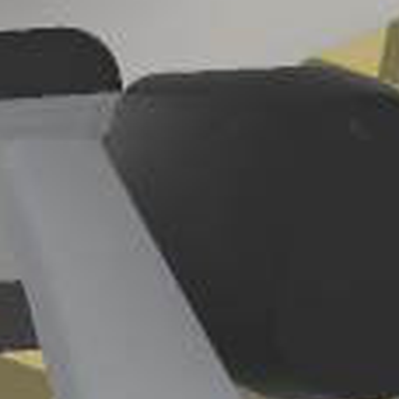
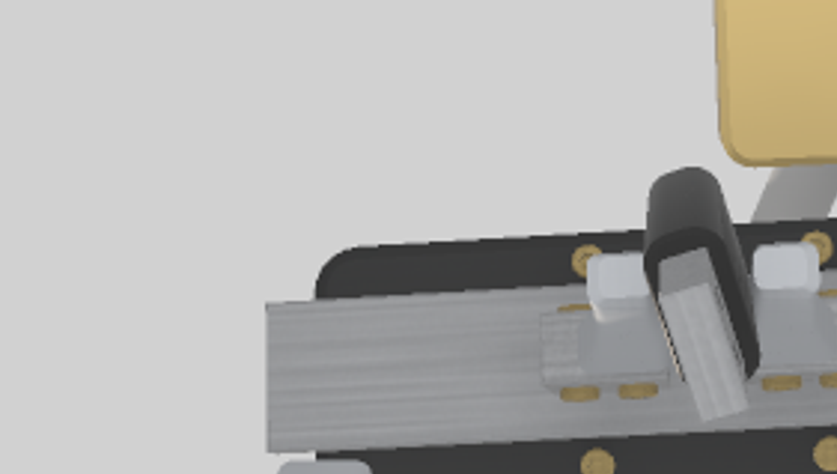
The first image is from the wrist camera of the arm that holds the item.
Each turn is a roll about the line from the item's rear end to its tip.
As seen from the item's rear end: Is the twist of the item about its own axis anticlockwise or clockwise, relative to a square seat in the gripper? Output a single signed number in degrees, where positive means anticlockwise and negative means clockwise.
-14
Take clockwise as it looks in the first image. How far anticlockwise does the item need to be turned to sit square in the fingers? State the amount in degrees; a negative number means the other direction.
14
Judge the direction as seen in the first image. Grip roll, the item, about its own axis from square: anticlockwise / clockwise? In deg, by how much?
Clockwise, 14 deg
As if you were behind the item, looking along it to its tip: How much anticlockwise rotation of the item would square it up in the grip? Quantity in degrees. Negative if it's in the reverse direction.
14
